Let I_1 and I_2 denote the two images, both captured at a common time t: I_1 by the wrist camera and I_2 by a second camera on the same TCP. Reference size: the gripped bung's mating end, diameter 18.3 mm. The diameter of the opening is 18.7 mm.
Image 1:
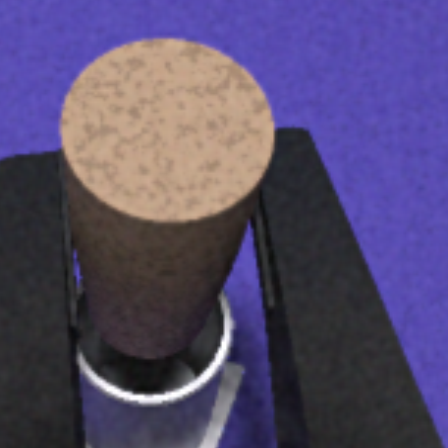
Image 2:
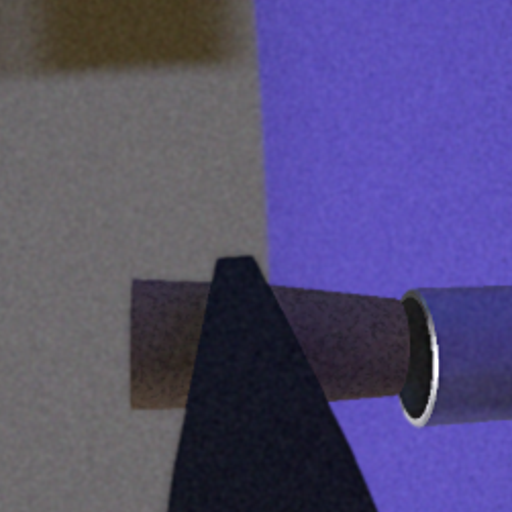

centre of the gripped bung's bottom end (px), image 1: (148, 301)
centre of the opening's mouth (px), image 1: (149, 322)
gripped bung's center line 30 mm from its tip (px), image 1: (162, 179)
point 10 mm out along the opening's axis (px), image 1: (150, 293)
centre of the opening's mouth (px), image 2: (411, 357)
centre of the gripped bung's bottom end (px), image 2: (394, 347)
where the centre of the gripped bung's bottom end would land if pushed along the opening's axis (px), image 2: (410, 346)
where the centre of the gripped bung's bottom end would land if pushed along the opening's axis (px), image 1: (148, 308)
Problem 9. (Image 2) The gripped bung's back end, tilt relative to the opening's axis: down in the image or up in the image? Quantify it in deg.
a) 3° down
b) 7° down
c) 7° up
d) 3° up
d
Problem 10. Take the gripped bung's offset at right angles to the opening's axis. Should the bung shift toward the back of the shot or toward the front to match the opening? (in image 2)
Toward the front
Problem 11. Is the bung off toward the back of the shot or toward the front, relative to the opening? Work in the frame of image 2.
Toward the back
